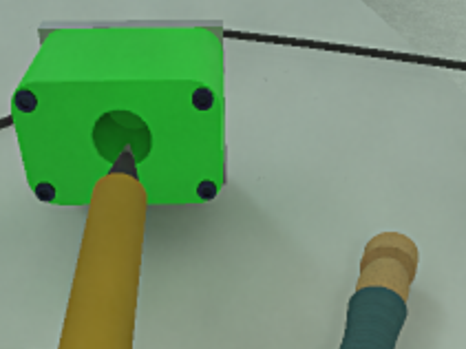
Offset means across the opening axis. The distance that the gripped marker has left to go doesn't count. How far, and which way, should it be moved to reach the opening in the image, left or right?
2.3 mm left
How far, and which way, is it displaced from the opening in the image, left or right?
2.3 mm right
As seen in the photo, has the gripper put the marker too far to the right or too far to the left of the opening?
It has put it too far to the right.
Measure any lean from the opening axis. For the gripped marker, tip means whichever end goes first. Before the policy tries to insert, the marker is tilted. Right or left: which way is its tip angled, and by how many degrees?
Left, 2.1 degrees
